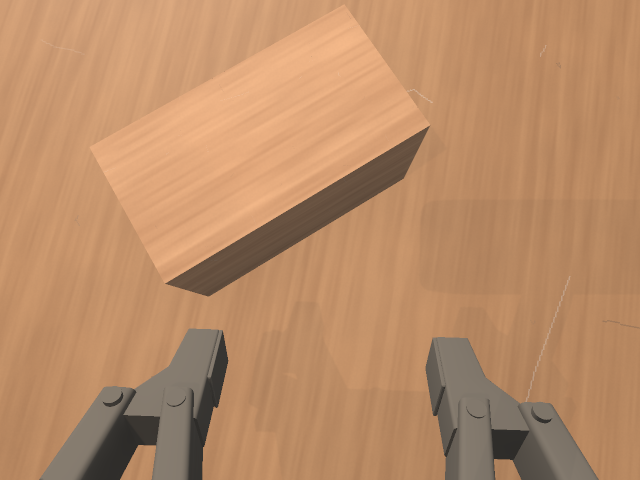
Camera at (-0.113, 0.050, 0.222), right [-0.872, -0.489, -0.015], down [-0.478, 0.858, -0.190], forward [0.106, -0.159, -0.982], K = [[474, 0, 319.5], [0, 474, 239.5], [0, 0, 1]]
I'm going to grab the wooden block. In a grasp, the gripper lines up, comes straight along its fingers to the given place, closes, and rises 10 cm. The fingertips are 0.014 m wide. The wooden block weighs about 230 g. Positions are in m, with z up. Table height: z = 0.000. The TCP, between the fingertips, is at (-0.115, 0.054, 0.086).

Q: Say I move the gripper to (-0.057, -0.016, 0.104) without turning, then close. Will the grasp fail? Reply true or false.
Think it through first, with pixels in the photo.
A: Open fingertips: (166, 22) and (369, 27)
Their height above the table: 0.104 m
Way in: clear.
Between the pads: nothing. They close 0.049 m to the side of it.
Answer: true

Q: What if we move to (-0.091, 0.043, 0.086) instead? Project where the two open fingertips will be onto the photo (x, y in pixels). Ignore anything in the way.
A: (174, 268) and (370, 275)

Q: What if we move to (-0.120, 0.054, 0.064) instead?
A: (253, 351) and (428, 357)
